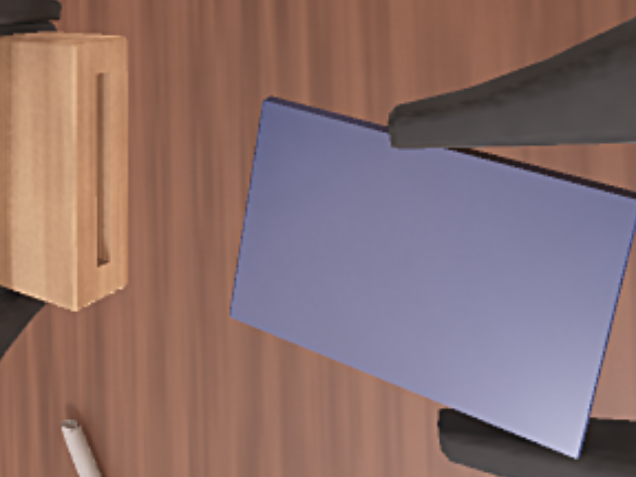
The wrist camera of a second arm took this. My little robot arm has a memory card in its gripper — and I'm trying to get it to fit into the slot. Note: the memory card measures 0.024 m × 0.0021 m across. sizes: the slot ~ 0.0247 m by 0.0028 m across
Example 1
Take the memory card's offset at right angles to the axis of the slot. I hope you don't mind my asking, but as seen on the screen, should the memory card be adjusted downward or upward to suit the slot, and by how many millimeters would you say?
Upward, 1.1 mm
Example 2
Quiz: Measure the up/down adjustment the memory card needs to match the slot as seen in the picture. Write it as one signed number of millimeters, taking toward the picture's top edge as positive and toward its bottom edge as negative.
+1.1 mm
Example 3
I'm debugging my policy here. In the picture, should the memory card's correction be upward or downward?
Upward
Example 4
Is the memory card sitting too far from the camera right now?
No
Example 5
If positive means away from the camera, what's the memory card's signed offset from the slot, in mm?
-6.1 mm
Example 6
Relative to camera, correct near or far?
Far
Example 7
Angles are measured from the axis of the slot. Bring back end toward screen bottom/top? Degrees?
Toward screen top, 7.2°
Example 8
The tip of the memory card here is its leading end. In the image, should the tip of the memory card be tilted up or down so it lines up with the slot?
down
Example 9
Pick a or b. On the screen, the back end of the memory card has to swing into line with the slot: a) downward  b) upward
b
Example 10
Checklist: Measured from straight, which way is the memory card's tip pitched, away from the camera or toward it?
The tip is pitched 13.1° toward the camera.
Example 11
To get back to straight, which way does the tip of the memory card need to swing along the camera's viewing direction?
Away from the camera
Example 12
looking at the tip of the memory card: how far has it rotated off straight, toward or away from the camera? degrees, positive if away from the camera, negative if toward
-13.1°
